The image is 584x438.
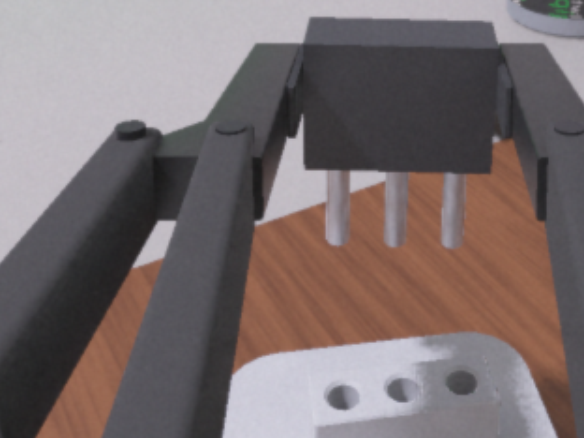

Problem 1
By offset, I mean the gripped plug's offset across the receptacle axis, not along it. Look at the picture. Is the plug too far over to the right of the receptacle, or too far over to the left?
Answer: left

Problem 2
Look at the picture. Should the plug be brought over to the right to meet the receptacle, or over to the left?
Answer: right

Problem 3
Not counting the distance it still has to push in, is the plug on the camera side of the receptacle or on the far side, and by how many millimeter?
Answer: On the far side, 18 mm.

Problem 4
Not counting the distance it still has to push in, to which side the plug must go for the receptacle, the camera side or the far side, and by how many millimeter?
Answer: To the camera side, 18 mm.

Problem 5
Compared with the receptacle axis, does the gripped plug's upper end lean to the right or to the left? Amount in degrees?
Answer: 0°

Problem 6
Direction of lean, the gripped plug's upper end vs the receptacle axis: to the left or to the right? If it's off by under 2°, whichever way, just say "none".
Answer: none

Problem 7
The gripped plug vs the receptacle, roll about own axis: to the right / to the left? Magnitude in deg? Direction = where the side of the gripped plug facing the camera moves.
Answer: left, 11°

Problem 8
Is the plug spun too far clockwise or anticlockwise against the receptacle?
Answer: clockwise

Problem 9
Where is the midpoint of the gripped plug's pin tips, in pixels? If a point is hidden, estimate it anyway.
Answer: (395, 240)

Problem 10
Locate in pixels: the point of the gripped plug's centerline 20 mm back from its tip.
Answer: (397, 156)

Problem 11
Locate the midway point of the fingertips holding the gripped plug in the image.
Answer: (399, 66)

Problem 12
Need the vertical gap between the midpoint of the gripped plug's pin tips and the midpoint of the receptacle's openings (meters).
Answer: 0.021 m

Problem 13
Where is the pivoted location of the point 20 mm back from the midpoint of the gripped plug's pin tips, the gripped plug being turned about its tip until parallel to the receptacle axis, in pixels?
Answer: (396, 157)

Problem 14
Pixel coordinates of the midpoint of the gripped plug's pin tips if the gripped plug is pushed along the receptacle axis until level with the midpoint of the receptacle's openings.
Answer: (393, 322)
